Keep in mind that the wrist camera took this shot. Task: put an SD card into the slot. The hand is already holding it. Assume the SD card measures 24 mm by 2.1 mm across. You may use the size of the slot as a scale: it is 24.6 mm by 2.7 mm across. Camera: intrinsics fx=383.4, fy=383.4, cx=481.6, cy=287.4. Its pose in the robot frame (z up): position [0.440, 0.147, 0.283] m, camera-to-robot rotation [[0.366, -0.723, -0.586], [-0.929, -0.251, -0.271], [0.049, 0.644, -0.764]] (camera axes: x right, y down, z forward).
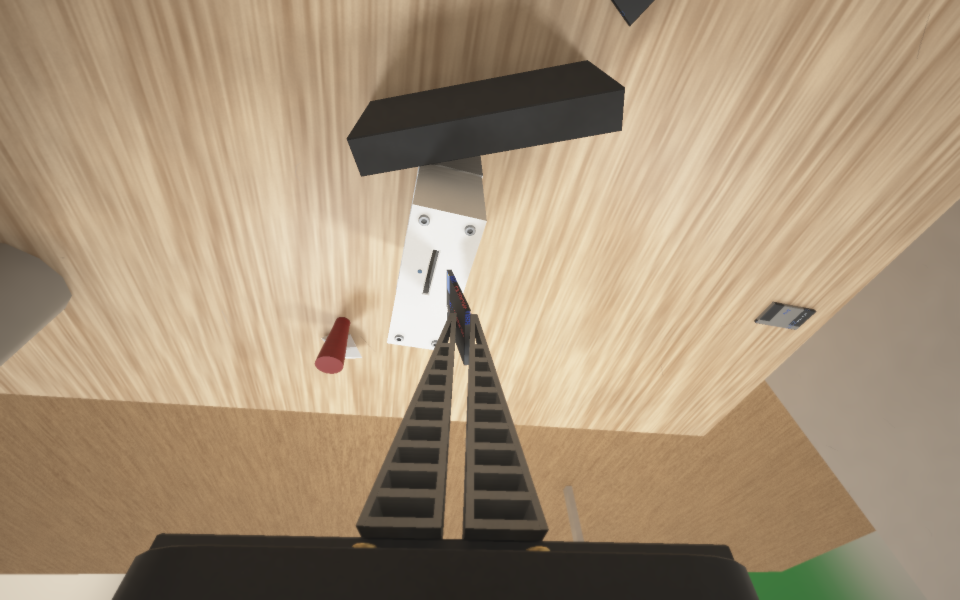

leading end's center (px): (448, 294)
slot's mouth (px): (430, 273)
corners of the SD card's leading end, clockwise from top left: (446, 269), (451, 268), (451, 318), (446, 318)
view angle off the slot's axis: 38°
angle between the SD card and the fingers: 20°
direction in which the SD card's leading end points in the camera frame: [-0.27, -0.47, 0.84]
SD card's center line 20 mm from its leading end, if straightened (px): (448, 329)

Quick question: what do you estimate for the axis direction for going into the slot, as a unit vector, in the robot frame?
[0.00, 0.00, -1.00]

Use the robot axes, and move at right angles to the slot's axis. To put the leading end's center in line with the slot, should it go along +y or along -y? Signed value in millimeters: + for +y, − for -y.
8.6

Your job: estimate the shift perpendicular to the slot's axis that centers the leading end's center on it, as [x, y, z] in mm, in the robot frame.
[-0.1, 8.6, 0.0]

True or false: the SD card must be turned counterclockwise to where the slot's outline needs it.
False

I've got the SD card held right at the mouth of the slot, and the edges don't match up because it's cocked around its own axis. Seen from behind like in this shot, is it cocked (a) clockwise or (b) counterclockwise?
b

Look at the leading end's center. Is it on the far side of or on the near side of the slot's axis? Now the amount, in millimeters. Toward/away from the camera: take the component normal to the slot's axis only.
2.2 mm to the far side

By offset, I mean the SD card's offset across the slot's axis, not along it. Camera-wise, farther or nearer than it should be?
Farther

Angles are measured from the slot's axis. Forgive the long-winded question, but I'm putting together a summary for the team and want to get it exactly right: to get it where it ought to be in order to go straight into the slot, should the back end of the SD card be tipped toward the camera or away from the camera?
Away

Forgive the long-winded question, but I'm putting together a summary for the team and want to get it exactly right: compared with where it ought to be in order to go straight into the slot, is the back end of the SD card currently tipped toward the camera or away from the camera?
Toward

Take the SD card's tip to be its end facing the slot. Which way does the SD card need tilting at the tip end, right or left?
Right

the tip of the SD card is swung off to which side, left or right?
left
